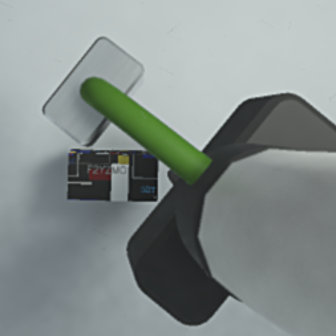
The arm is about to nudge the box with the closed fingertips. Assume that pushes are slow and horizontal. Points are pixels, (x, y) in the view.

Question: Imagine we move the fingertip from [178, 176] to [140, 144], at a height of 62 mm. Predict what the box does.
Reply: It slides, and turns counterclockwise by about 30° (seen from above).
